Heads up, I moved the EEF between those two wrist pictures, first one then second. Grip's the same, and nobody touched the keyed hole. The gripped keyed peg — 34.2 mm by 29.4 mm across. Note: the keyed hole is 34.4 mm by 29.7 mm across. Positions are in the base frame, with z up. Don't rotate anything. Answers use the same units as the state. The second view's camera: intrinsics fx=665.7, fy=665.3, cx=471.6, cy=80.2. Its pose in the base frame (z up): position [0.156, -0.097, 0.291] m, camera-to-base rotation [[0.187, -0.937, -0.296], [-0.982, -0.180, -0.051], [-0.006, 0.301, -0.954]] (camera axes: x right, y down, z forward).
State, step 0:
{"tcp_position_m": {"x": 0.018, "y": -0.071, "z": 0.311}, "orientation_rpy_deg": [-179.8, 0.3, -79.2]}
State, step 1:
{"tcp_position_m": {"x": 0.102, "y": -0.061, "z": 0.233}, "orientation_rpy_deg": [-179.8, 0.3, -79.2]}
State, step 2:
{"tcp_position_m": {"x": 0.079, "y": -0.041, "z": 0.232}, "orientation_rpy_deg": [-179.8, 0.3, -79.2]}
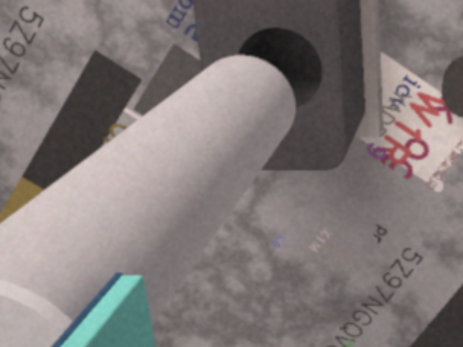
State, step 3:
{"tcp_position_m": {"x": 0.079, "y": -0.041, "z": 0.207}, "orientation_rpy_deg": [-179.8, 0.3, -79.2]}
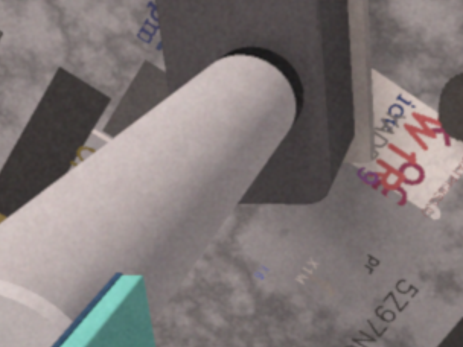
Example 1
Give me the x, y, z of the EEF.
{"x": 0.079, "y": -0.041, "z": 0.207}
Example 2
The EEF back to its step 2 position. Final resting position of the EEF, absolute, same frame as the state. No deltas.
{"x": 0.079, "y": -0.041, "z": 0.232}
